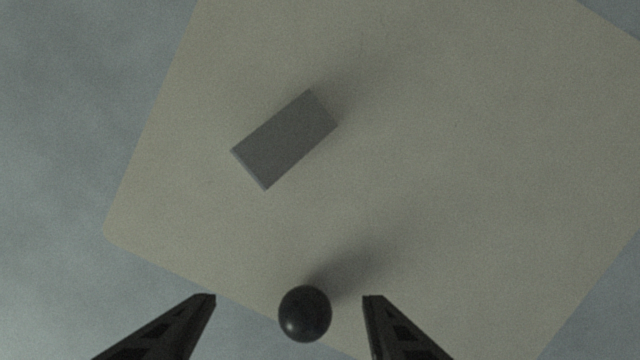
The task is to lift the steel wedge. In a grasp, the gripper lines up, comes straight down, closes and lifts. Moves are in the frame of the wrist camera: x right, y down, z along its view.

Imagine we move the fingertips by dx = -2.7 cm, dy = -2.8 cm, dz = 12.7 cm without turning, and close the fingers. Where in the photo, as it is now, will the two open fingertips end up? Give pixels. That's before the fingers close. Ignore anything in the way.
[230, 196] and [300, 197]

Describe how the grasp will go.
The fingers miss it, and close on air.
